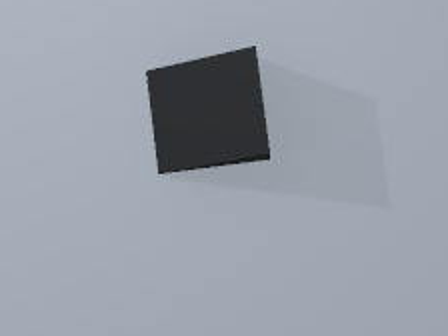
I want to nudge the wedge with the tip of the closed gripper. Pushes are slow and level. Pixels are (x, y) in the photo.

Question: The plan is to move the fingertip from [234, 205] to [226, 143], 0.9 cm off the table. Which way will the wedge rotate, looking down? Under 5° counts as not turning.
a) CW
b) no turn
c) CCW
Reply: b
